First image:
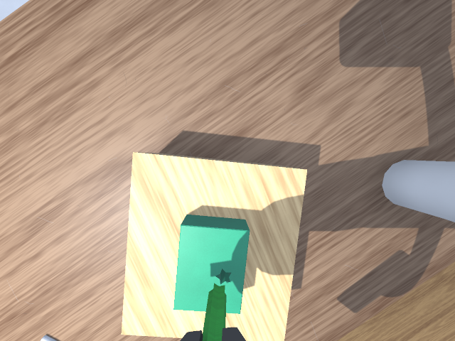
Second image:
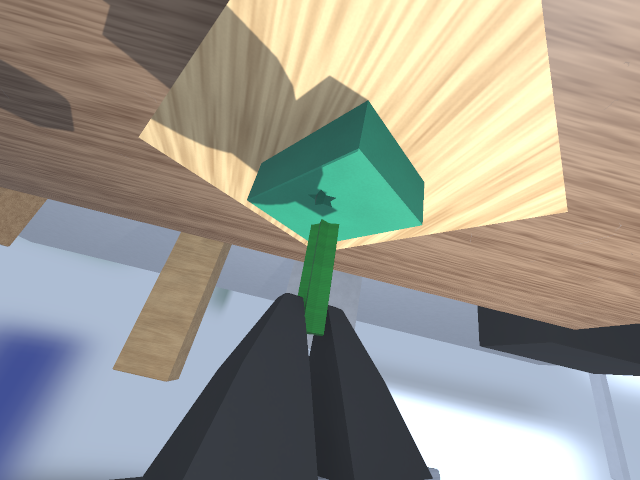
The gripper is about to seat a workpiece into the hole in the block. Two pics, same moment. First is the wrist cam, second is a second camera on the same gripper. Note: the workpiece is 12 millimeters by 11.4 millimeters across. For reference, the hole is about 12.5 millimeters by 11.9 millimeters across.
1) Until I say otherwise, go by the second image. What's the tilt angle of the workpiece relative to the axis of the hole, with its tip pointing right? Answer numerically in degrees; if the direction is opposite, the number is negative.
-3

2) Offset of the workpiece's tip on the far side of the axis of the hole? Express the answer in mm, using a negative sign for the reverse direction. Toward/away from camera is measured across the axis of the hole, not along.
+1.1

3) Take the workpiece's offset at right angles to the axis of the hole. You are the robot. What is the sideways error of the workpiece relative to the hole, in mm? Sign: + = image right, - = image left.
+4.3 mm

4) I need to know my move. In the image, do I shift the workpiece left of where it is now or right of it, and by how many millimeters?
Left of it, 4.3 mm

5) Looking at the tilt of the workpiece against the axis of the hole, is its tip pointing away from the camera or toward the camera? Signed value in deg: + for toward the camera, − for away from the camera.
+1

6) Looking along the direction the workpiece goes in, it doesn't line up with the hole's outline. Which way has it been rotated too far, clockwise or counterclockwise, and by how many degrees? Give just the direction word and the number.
counterclockwise 13
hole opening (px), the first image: [223, 276]
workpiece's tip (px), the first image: [218, 290]
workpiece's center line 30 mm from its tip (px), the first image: [214, 335]
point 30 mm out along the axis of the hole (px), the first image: [224, 310]
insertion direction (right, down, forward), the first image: [-0.04, -0.08, 1.00]
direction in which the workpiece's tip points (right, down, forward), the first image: [0.01, -0.10, 0.99]
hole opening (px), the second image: [322, 199]
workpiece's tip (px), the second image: [326, 226]
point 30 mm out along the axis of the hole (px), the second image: [306, 264]
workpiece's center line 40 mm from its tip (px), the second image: [309, 328]
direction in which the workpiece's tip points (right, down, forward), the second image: [0.15, -0.90, 0.42]
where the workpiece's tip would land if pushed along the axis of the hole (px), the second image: [331, 202]
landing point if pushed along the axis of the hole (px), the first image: [218, 279]

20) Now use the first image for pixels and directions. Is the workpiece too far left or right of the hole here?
left

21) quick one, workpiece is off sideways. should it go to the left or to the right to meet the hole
to the right

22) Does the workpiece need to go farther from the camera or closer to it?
Closer to the camera, by 1.7 mm.

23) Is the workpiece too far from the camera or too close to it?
Too far from the camera, by 1.7 mm.
